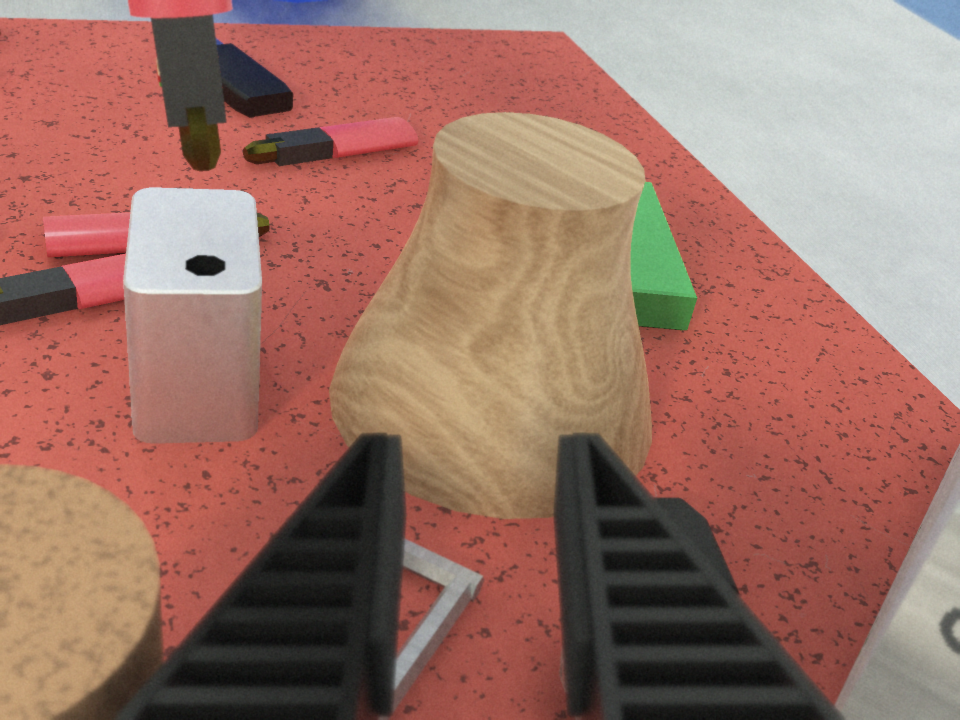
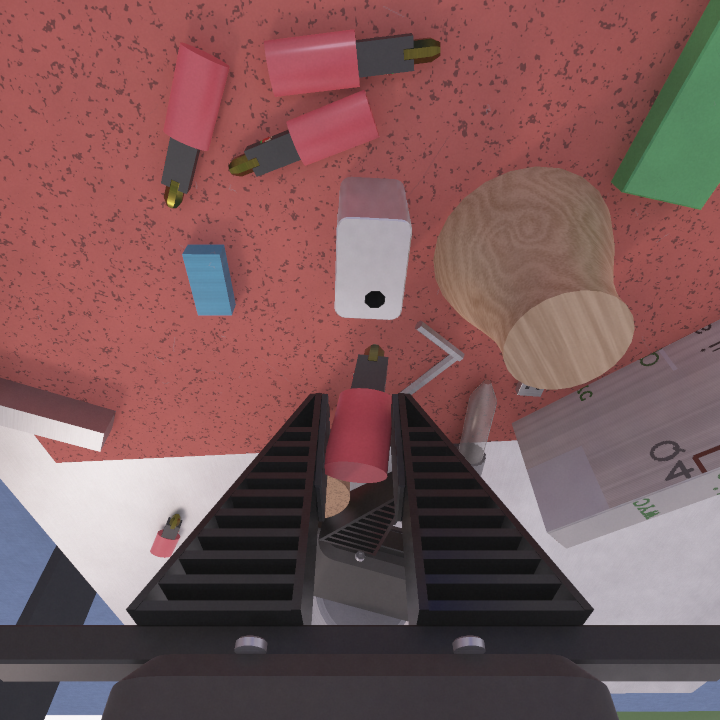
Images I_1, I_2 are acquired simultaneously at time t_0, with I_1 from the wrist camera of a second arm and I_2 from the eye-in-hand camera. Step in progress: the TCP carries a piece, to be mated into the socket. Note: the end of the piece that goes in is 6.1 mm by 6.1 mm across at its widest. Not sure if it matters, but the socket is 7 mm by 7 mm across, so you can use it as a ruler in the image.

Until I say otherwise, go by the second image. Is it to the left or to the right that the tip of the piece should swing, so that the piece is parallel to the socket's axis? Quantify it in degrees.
left, 6°
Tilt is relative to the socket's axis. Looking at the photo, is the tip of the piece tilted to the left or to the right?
To the right.
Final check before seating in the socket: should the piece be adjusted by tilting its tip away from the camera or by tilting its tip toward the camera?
It should be adjusted by tilting its tip 7° toward the camera.
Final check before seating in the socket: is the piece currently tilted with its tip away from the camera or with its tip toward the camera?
It is tilted with its tip 7° away from the camera.
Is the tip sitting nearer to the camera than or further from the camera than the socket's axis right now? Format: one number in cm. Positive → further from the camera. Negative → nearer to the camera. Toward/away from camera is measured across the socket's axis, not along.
0.4
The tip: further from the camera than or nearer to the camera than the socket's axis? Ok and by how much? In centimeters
further, 0.4 cm
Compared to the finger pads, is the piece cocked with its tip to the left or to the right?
right
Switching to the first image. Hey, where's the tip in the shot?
(204, 167)
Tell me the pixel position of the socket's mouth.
(205, 265)
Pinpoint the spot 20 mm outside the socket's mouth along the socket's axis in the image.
(204, 165)
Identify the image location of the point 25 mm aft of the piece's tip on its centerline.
(181, 13)
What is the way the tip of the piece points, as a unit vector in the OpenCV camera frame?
[0.00, 0.85, 0.53]
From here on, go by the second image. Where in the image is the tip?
(375, 348)
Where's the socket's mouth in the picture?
(374, 299)
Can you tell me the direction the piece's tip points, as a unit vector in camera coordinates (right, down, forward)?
[0.12, -0.56, 0.82]
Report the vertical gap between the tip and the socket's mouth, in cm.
2.2 cm
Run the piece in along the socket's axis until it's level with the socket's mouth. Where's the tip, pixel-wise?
(373, 309)
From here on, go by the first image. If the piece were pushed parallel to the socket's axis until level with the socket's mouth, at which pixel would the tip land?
(205, 278)
